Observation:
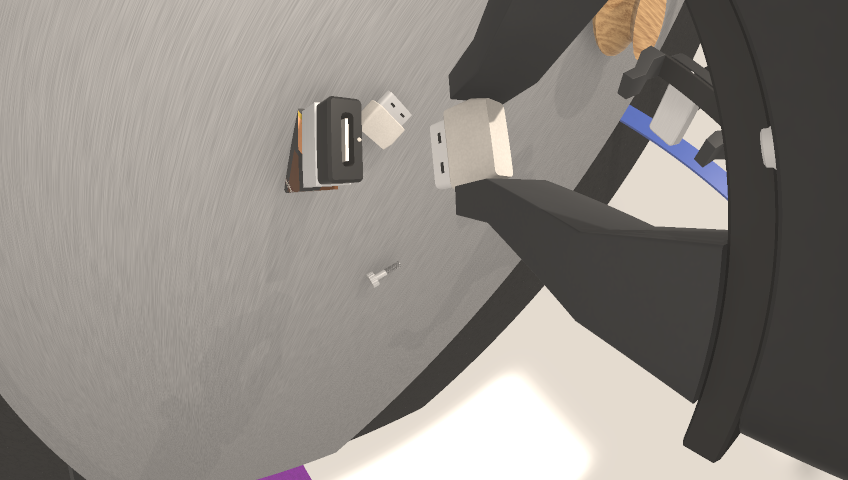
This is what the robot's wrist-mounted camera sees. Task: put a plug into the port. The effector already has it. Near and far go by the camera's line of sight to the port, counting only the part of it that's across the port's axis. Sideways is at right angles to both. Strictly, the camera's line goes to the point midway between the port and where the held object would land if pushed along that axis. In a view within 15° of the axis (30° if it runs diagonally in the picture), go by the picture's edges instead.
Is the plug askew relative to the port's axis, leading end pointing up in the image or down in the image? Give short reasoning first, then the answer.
Leading end at (437, 156)
20 mm back along its center line: (479, 143)
If it were straight, that would be at (481, 151)
The difference has a component of 8.1 px up in the image
At about 3.04 px/mm, that's 8.1 / 3.04 = 2.7 mm
Its back end leans asin(2.7 / 20) = 8° that way, so its leading end points down in the image
Answer: down
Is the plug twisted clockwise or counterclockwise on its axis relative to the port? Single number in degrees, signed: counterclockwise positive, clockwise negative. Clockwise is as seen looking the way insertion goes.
-3
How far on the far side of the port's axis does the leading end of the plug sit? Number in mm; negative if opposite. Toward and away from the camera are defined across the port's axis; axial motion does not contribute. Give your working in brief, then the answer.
Leading end at (437, 156), port at (347, 139)
Gap along the axis ≈ 42.4 mm
Pushed straight in, it lands at (374, 166)
Its miss has a component of 19.7 px farther from the camera
Scale that way ≈ 1.84 px/mm
Offset = 19.7 / 1.84 = 10.7 mm
Answer: 10.7
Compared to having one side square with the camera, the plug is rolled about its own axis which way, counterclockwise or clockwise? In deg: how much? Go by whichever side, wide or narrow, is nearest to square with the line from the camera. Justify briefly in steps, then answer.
Across its leading end, its midline runs from (434, 125) to (441, 189)
Square to the camera, that would run from (426, 125) to (448, 187)
So it's rolled about 19° clockwise
Answer: 19° clockwise
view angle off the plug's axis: 46°
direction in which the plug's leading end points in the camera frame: [-0.63, 0.04, 0.78]
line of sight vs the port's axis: 30°
